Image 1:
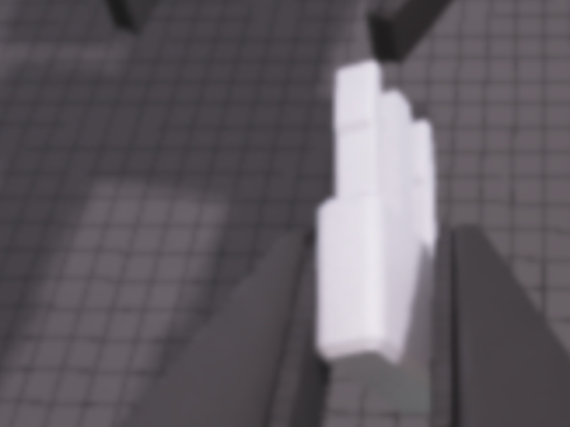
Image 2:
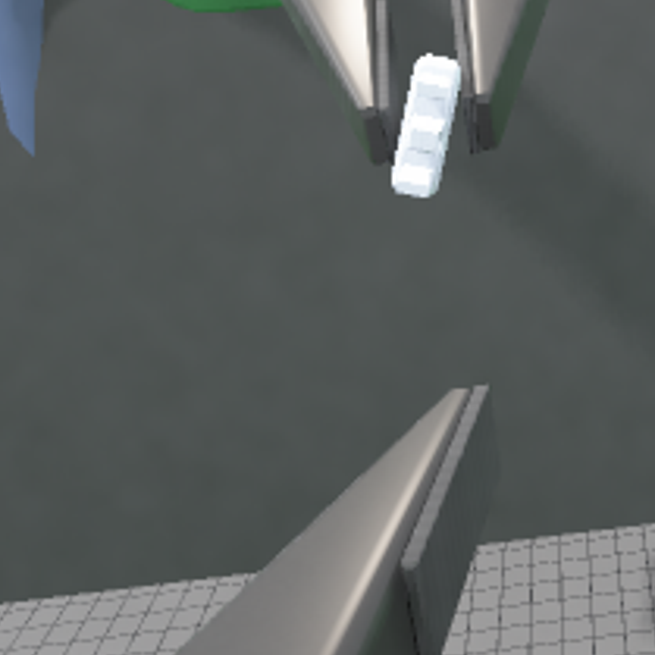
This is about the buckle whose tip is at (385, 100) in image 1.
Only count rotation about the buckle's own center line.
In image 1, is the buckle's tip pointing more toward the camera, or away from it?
Away
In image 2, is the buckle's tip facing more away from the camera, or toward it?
Toward
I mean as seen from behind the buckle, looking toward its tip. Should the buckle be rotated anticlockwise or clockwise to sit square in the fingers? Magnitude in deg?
Clockwise, 20 degrees
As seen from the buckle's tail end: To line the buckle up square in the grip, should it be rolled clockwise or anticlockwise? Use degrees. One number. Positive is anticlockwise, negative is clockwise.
-20
